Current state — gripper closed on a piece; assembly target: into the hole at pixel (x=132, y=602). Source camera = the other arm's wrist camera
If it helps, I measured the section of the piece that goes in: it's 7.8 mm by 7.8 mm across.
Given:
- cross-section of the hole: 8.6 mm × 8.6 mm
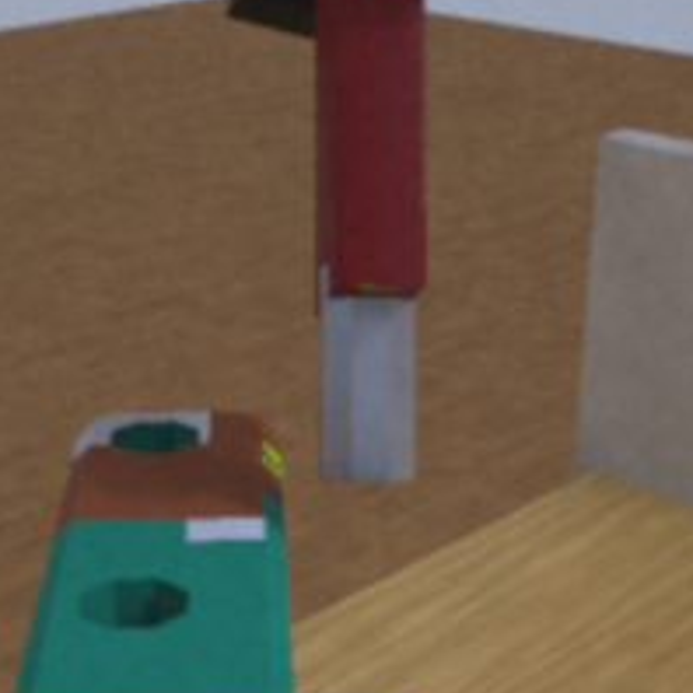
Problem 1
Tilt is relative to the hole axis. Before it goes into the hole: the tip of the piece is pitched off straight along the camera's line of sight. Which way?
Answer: Toward the lens
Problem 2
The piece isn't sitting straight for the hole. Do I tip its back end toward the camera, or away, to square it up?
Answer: Toward
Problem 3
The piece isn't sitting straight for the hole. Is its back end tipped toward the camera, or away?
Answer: Away
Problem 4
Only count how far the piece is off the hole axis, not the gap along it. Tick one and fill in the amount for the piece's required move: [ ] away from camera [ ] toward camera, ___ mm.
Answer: Toward camera, 15 mm
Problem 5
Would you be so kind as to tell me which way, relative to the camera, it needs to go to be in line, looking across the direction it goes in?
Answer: Toward the camera
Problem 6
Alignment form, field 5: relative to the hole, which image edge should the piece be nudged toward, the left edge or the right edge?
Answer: Left edge
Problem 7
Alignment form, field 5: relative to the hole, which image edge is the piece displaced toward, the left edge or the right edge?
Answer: Right edge
